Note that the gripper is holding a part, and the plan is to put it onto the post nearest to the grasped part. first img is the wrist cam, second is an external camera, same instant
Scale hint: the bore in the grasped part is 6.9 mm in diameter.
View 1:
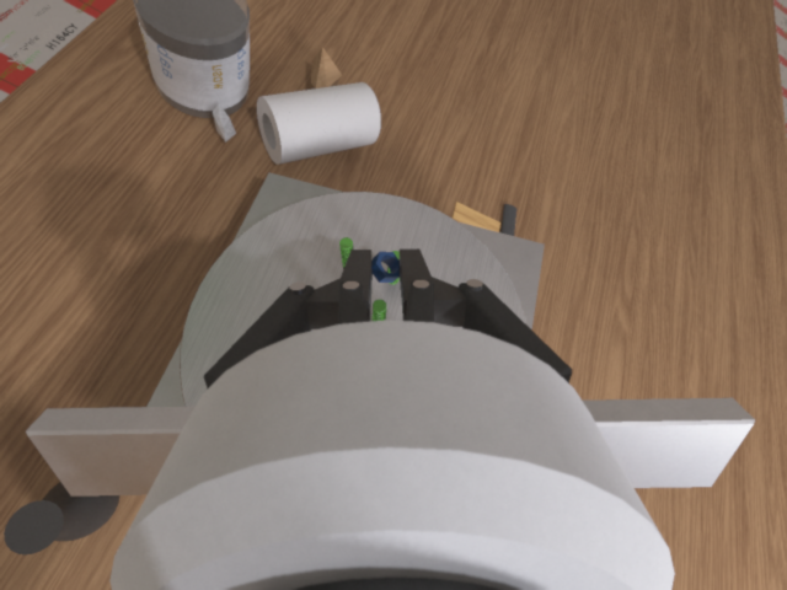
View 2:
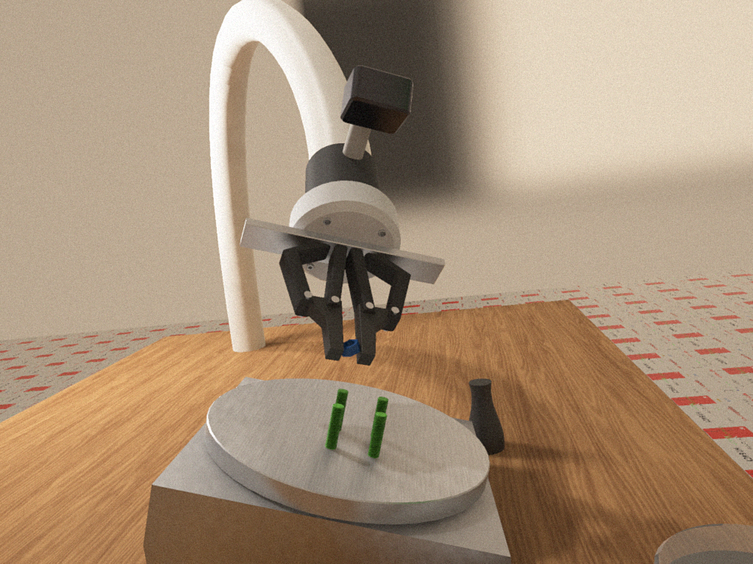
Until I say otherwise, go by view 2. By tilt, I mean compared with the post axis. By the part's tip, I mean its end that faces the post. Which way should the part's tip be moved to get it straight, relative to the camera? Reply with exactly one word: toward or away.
toward
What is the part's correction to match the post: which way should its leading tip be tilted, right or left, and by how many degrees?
Left, 28 degrees
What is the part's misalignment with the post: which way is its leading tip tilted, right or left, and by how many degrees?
Right, 28 degrees
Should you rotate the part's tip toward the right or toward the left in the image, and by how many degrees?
Toward the left, 28°
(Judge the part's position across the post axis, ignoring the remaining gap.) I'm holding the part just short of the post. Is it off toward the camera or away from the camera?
It's off toward the camera.
